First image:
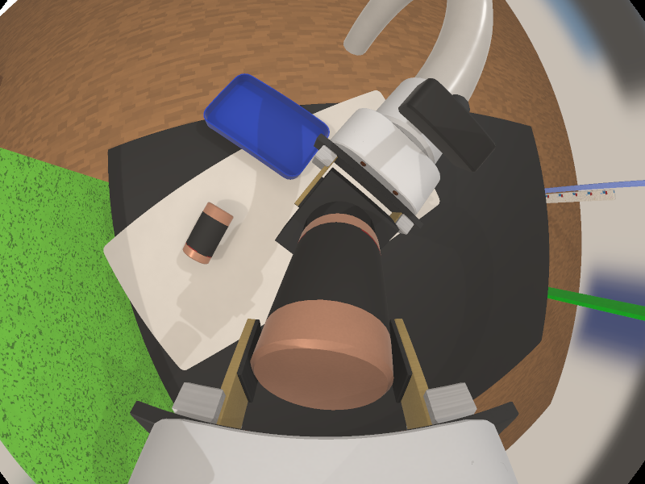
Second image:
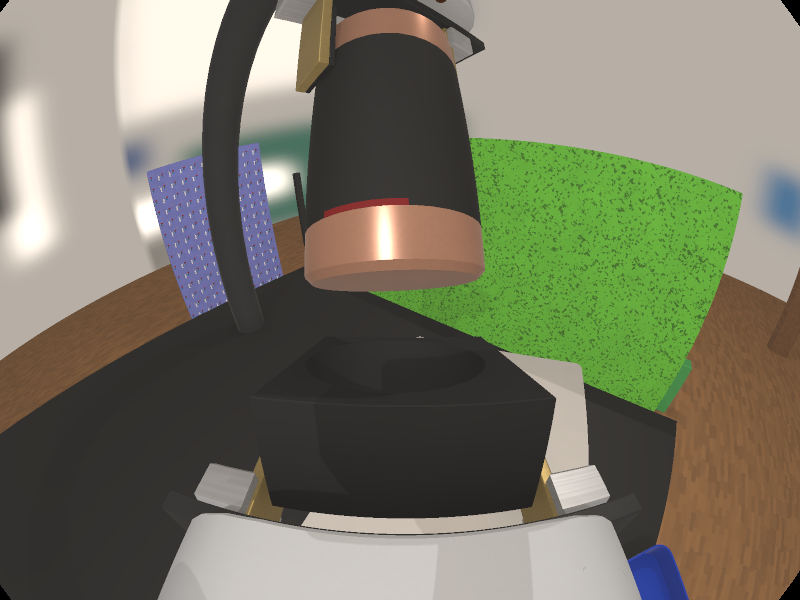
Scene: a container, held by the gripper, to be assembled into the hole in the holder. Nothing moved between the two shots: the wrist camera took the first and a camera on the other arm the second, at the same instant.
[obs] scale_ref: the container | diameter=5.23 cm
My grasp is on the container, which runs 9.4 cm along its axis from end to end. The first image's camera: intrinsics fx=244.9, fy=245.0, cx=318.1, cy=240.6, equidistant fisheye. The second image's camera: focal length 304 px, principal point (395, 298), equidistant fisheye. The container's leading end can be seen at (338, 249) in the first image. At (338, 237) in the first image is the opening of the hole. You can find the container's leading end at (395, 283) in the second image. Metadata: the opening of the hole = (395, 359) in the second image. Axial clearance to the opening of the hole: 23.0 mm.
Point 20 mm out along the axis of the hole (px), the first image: (338, 248)
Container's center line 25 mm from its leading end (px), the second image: (391, 203)
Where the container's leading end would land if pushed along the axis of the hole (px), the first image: (339, 237)
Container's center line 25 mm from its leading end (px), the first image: (335, 272)
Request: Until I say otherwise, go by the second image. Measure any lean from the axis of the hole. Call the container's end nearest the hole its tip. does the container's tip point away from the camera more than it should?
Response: no
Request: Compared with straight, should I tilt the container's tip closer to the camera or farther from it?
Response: Farther from the camera.
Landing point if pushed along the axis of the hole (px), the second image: (395, 359)
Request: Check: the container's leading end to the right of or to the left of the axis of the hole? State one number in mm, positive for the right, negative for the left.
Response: 0
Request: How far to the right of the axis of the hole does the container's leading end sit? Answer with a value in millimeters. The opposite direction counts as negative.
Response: 0
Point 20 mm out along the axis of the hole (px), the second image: (395, 293)
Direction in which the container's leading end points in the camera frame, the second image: [0.04, 1.00, -0.07]
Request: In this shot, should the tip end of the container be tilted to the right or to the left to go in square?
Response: It should be tilted to the left.
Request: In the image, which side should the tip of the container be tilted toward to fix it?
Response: Left
